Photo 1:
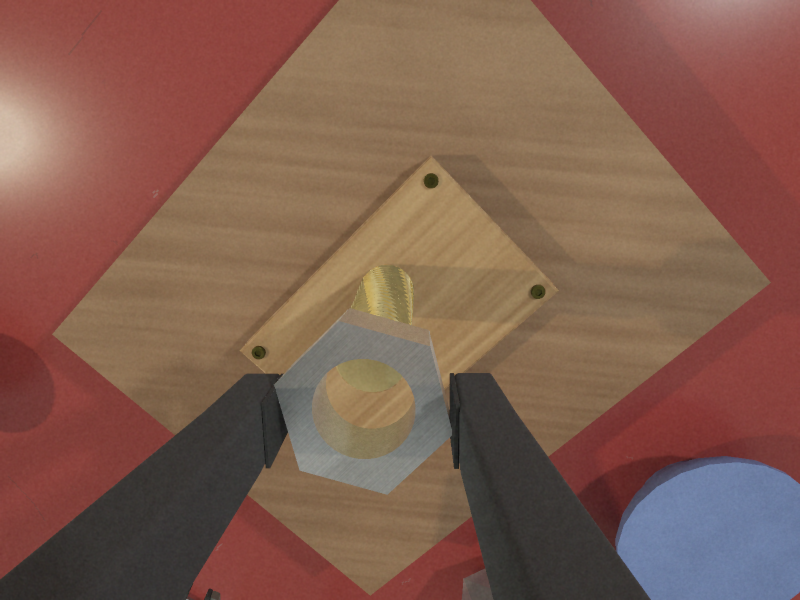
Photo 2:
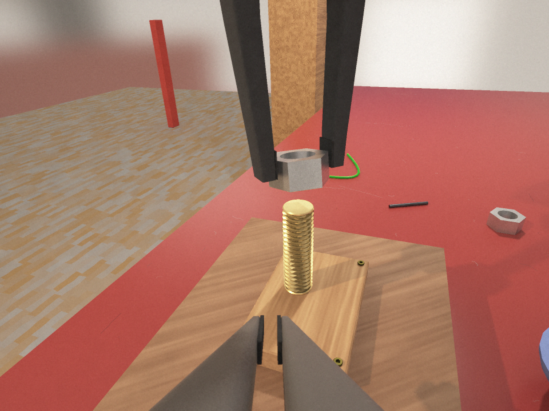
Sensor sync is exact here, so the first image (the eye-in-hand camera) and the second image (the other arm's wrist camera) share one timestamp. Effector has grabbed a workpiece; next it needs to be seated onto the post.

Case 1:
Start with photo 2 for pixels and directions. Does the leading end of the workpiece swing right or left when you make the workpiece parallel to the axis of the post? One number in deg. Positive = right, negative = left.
-4
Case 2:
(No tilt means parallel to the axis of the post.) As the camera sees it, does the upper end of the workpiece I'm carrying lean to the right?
No
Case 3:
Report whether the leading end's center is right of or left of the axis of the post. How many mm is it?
right, 0.9 mm
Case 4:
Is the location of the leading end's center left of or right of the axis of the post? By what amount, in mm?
right, 0.9 mm
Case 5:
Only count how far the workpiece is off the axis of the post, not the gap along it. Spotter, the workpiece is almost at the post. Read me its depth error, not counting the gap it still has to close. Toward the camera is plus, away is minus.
-1.0 mm
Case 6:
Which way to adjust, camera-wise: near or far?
Near.
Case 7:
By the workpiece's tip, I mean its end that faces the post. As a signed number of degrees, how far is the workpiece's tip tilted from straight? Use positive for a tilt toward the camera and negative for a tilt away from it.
+8°
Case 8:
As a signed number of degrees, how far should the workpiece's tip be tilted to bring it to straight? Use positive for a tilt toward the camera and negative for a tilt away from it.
-8°
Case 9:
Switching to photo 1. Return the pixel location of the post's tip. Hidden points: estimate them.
(371, 359)
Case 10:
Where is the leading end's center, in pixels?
(371, 385)
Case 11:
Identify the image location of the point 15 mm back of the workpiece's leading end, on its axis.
(364, 406)
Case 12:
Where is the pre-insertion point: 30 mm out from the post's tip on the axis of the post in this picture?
(358, 418)
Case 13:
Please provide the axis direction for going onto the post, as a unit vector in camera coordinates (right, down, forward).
[0.04, -0.30, 0.95]
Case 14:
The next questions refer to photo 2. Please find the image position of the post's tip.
(298, 206)
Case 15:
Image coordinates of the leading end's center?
(299, 182)
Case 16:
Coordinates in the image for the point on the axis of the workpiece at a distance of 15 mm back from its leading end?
(297, 158)
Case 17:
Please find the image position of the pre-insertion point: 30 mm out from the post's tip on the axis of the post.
(298, 160)
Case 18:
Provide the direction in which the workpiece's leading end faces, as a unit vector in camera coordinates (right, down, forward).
[0.09, 0.94, 0.34]
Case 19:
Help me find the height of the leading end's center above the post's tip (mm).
15.5 mm
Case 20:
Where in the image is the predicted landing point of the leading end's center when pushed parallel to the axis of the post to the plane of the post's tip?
(299, 205)
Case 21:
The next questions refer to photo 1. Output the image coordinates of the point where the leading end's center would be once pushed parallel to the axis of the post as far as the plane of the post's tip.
(376, 358)
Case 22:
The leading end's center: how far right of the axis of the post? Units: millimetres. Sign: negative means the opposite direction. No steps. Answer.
1.1
